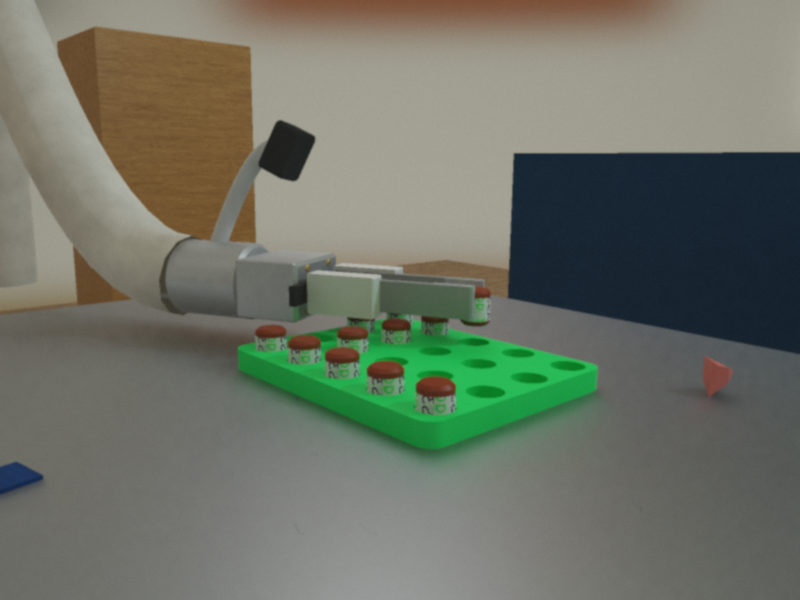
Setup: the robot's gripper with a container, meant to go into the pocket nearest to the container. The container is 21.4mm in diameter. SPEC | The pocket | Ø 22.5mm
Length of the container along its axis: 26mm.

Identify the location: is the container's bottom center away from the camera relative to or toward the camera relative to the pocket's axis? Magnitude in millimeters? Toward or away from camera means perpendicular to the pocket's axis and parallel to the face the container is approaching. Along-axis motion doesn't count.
Unclear from this view: somewhere between 3 mm toward and 10 mm away. A closer look or another angle would help.
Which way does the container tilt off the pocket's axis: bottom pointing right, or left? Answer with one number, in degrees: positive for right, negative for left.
0
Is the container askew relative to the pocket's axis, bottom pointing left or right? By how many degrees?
0 deg
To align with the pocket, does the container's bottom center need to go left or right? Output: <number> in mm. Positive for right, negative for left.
0
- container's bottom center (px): x=474, y=323
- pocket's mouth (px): x=474, y=341
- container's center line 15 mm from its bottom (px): x=475, y=303
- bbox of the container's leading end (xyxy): [462, 321, 486, 326]
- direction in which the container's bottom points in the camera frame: [-0.01, 0.98, 0.19]
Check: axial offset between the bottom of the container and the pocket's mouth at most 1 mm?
no
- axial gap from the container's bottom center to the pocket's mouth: 13 mm
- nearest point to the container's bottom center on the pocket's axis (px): x=474, y=323
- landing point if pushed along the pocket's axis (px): x=474, y=341
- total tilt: 0 deg
